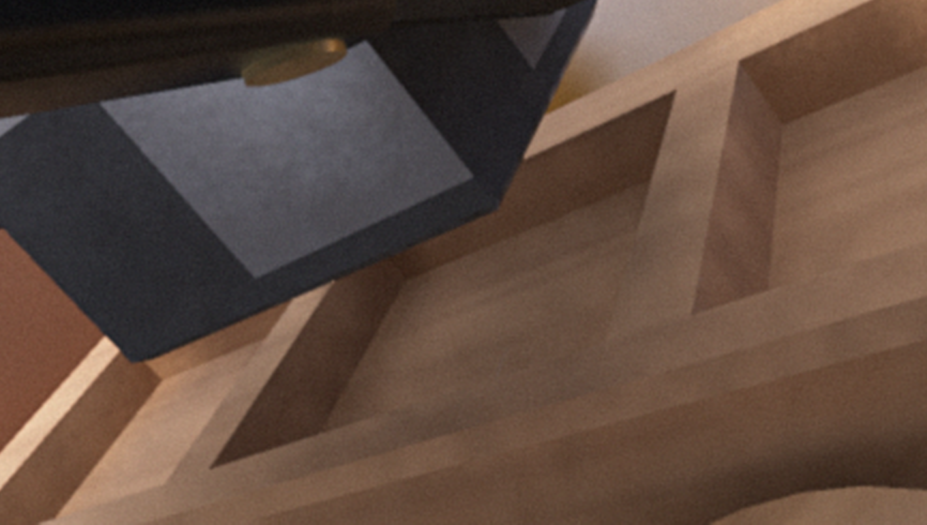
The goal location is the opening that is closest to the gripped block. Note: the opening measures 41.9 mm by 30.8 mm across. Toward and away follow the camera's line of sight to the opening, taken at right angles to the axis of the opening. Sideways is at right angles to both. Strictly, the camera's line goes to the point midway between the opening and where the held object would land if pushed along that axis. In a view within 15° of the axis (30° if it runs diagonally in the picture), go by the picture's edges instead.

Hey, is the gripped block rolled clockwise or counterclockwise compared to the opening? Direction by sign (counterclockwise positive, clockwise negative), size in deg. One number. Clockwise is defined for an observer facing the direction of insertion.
0

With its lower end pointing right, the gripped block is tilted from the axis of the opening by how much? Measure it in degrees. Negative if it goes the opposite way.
0
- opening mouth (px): [451, 271]
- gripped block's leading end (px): [380, 182]
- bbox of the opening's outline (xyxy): [208, 88, 677, 469]
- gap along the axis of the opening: 10.4 mm
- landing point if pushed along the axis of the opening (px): [452, 269]
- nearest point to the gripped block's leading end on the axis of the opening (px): [379, 183]
